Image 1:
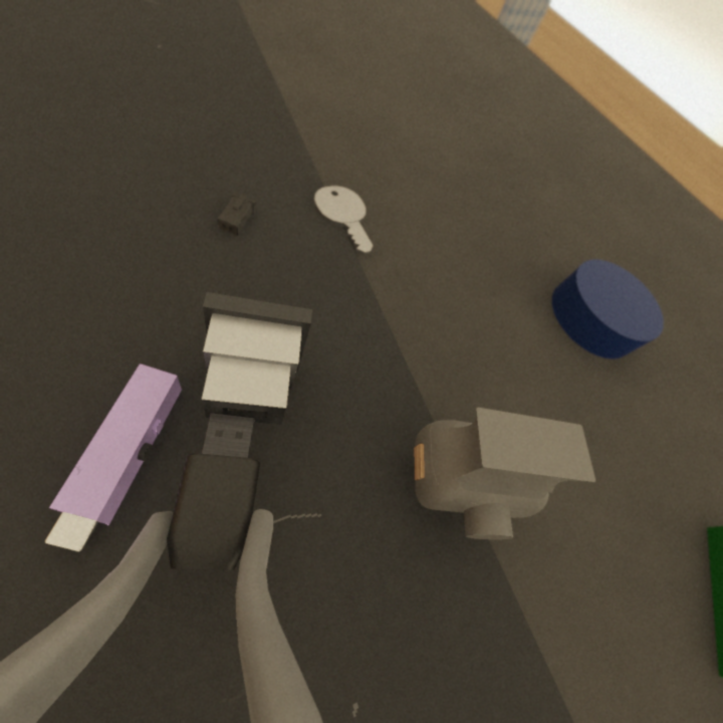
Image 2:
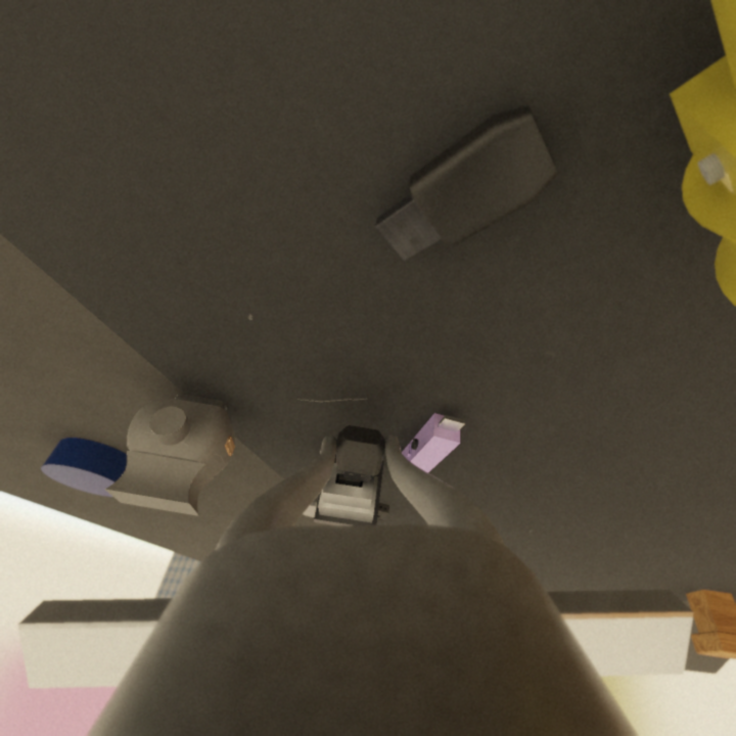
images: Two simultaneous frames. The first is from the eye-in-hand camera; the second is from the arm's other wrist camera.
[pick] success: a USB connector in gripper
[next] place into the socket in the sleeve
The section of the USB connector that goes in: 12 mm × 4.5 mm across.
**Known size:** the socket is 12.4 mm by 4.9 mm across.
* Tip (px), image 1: (233, 417)
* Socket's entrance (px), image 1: (244, 412)
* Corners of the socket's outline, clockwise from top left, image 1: (221, 407), (267, 412), (266, 417), (222, 413)
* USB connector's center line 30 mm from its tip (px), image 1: (210, 531)
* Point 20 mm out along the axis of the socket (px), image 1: (233, 485)
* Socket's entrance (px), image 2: (349, 480)
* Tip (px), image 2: (357, 475)
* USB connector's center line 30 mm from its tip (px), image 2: (360, 444)
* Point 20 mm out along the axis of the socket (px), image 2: (350, 461)
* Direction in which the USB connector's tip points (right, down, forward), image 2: [-0.07, 0.62, 0.78]
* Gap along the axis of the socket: 0.8 mm
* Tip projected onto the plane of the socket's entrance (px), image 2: (357, 476)
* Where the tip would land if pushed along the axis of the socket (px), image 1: (233, 414)
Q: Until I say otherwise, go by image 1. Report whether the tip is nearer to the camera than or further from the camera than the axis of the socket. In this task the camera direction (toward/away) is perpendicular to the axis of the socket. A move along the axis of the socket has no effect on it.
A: Further
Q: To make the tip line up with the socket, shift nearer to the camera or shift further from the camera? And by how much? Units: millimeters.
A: Nearer, 2.7 mm
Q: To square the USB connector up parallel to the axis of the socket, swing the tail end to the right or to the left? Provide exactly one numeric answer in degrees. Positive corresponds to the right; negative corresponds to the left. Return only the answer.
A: 1
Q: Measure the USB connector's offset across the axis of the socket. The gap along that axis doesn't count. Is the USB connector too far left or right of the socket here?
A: left
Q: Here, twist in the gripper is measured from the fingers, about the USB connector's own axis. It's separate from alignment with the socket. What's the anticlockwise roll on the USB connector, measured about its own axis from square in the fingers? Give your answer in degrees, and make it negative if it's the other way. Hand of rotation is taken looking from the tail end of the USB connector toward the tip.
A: -9
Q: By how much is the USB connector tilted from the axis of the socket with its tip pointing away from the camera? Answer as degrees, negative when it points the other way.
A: 0
